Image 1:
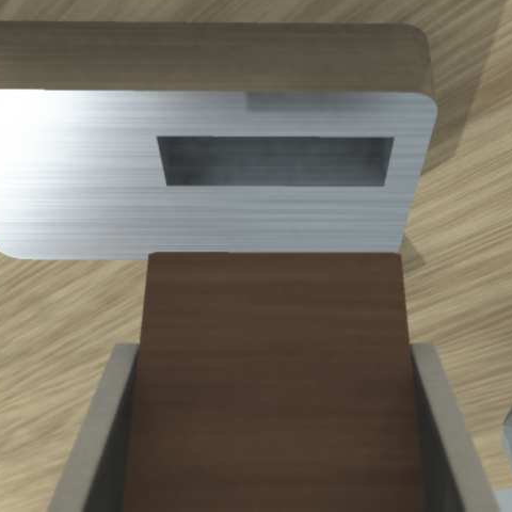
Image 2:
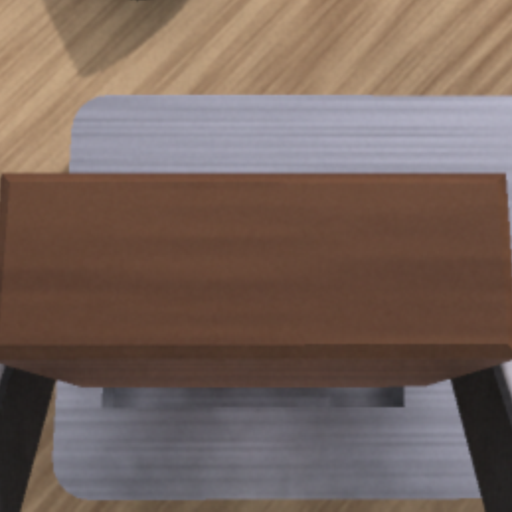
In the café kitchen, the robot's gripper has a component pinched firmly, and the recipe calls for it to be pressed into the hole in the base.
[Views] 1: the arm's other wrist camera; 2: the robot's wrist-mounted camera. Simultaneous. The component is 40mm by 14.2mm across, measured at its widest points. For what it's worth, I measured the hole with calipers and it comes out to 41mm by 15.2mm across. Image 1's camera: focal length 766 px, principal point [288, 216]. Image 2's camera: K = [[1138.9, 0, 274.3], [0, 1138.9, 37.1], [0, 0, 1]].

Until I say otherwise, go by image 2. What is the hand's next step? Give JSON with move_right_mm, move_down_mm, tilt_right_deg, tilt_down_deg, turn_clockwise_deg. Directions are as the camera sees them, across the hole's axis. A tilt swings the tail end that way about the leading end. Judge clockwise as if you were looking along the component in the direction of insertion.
{"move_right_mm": 0.0, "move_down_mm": 1.3, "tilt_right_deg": 0, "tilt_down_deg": 0, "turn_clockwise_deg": 0}
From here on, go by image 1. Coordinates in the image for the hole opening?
[275, 162]
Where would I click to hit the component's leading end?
[275, 270]
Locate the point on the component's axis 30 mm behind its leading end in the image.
[274, 451]
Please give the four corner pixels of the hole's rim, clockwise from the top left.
[156, 135], [394, 137], [383, 186], [166, 185]
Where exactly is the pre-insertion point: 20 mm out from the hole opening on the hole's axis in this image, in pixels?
[275, 260]
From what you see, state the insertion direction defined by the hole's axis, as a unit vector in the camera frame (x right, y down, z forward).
[-0.01, -0.85, 0.53]
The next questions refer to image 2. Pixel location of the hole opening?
[253, 349]
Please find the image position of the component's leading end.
[253, 325]
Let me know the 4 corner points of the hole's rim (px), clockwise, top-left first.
[106, 293], [400, 293], [404, 407], [101, 408]
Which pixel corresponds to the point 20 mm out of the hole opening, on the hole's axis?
[253, 337]
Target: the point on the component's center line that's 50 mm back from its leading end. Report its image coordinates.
[254, 266]
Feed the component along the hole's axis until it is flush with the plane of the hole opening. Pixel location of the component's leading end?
[253, 340]
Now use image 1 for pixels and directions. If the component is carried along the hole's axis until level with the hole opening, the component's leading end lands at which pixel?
[275, 166]
